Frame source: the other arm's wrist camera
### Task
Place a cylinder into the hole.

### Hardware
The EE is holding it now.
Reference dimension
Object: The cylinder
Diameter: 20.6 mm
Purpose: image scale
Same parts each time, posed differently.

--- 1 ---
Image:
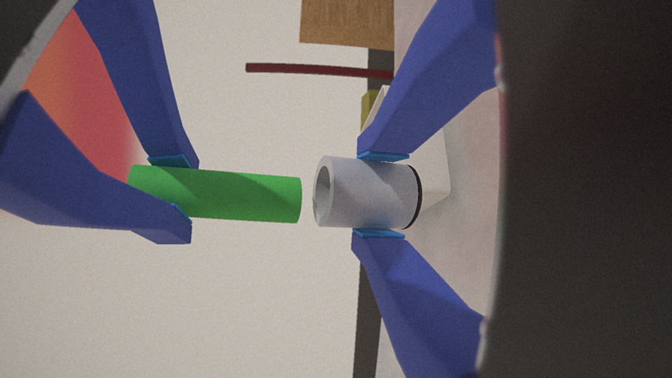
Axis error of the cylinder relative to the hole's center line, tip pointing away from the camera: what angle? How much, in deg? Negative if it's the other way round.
0

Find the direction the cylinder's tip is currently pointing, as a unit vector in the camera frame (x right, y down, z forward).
[0.94, 0.07, 0.33]

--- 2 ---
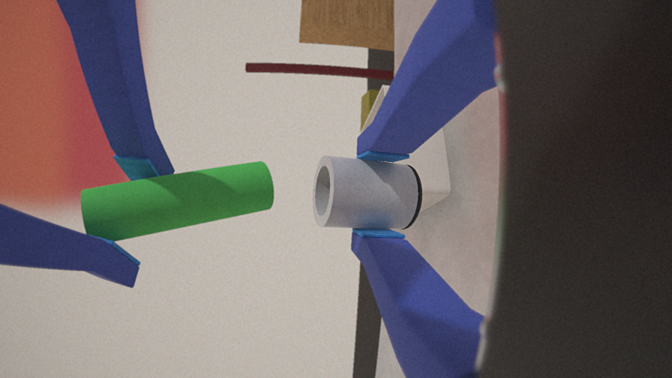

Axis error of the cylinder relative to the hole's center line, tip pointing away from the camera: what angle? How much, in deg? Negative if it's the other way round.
16

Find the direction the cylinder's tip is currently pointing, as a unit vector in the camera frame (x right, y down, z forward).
[0.81, -0.16, 0.56]

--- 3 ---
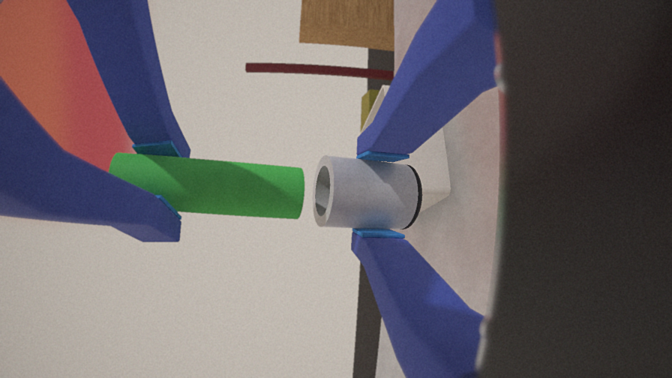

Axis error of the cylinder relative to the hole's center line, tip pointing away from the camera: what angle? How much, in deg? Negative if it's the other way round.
0

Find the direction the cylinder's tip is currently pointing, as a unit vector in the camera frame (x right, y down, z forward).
[0.94, 0.07, 0.33]

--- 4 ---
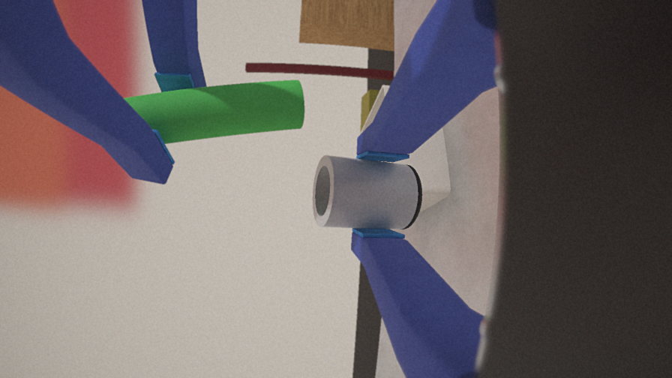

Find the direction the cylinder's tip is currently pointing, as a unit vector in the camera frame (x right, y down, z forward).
[0.94, -0.13, 0.32]

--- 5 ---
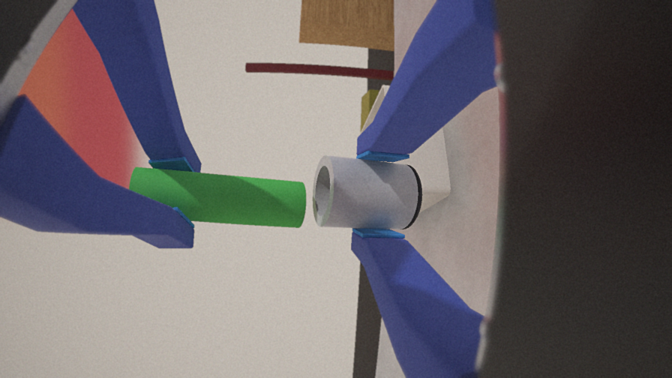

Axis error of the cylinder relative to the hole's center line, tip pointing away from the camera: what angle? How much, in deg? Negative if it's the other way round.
2

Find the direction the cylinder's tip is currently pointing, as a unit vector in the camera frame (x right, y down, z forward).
[0.93, 0.08, 0.36]

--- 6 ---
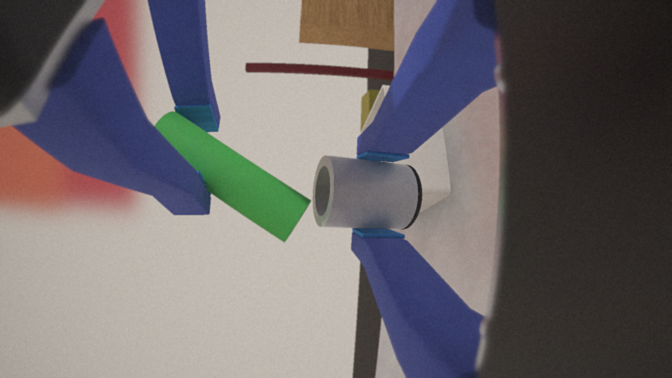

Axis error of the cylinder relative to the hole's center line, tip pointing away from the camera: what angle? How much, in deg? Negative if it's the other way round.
-16

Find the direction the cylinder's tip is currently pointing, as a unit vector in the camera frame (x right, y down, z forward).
[0.84, 0.54, 0.02]
